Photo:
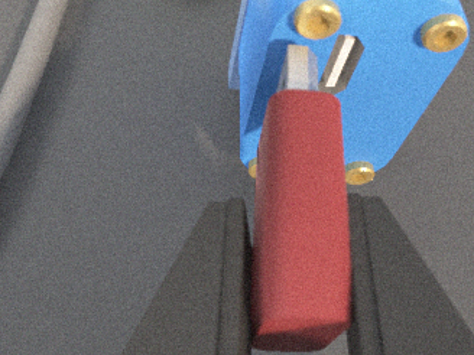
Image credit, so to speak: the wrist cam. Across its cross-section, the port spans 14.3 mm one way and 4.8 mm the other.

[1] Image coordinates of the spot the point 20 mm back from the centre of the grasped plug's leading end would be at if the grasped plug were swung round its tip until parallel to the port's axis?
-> x=307, y=197

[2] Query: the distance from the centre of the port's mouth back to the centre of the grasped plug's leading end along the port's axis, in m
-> 0.002

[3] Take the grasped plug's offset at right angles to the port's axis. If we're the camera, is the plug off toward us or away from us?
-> toward us

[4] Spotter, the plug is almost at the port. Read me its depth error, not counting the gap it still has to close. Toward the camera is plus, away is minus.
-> +2 mm

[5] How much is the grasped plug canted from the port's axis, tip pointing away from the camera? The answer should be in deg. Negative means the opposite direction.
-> -3

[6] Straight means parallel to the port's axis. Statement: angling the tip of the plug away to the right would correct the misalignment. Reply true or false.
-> false

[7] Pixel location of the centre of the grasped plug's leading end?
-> x=295, y=74

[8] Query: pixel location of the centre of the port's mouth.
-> x=340, y=68

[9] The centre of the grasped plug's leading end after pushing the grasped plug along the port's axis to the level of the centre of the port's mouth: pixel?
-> x=294, y=64

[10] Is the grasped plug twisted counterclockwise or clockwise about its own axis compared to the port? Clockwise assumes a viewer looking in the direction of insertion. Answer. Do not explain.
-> counterclockwise

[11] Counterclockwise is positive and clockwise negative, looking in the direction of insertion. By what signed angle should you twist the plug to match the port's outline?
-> -3°

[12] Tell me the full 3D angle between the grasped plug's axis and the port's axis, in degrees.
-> 5
